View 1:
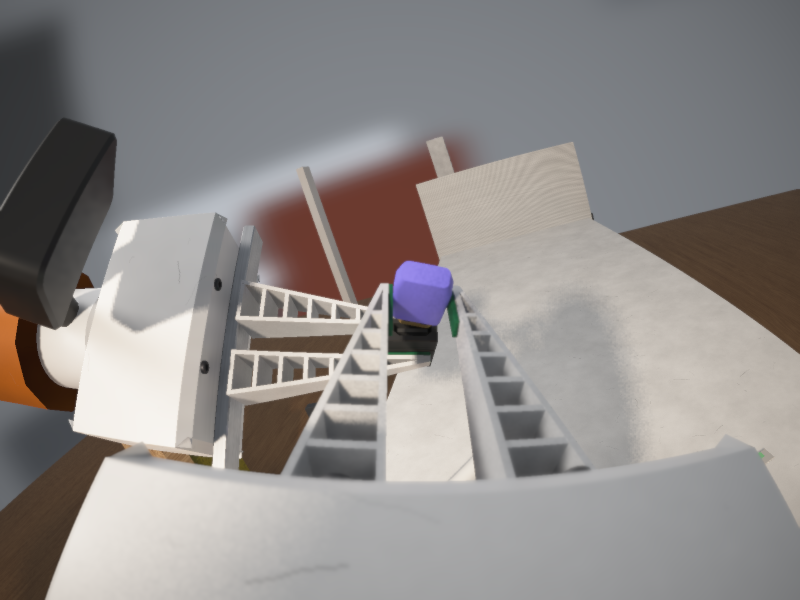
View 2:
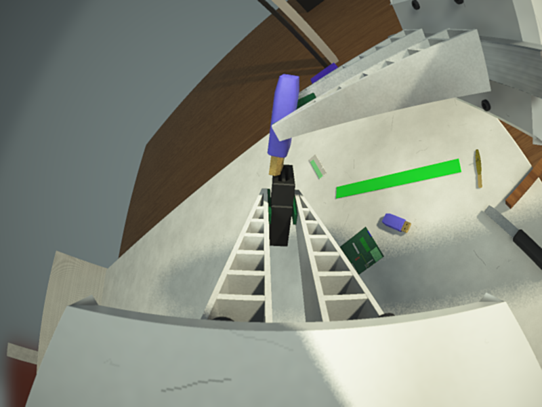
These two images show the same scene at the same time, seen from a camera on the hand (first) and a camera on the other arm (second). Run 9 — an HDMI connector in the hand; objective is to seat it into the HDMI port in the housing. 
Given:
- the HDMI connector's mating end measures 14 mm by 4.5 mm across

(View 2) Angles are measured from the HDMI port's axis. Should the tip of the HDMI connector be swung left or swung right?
It should be swung right.

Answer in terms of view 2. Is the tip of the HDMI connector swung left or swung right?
It's swung left.

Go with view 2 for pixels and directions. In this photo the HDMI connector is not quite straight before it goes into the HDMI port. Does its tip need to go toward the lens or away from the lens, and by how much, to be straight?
Away from the lens, 2°

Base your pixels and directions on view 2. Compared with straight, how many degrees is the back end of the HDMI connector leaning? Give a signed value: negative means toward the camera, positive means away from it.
+2°

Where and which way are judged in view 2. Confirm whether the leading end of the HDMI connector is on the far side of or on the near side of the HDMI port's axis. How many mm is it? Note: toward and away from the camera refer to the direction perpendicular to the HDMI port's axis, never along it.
0.6 mm to the far side

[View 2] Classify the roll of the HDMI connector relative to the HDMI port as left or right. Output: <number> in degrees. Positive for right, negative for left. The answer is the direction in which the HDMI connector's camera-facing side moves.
-10

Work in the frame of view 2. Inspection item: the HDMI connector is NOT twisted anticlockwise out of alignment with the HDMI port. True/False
True
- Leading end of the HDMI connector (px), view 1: [414, 320]
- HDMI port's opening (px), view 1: [412, 329]
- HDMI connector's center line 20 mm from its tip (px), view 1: [419, 300]
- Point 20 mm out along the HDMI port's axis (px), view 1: [415, 307]
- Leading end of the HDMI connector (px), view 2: [276, 169]
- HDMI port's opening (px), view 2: [283, 173]
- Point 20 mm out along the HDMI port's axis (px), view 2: [287, 129]
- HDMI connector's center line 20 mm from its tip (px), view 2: [282, 124]
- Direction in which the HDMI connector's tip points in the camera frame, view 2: [-0.12, 0.84, 0.53]
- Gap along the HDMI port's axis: 1.4 mm
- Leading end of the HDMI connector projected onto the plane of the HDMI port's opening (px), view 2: [276, 172]
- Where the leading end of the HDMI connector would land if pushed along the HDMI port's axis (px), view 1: [414, 321]
